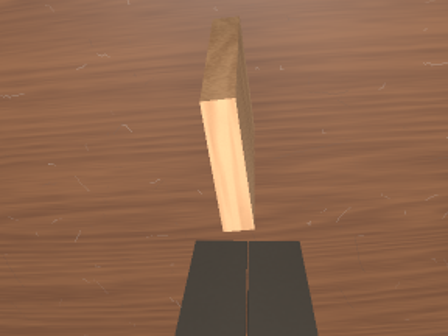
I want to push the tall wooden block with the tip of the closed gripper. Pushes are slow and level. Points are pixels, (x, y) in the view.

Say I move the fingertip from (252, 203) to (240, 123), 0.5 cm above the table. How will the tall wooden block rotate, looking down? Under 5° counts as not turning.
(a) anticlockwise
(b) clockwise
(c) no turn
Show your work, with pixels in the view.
In the view, it goes mostly up.
The center of mass is at (231, 116). Projected to the push's height, it's at (234, 78).
The push's line passes through the center of mass.
Pushing up, through the center of mass, slides it with almost no turn.
Answer: c
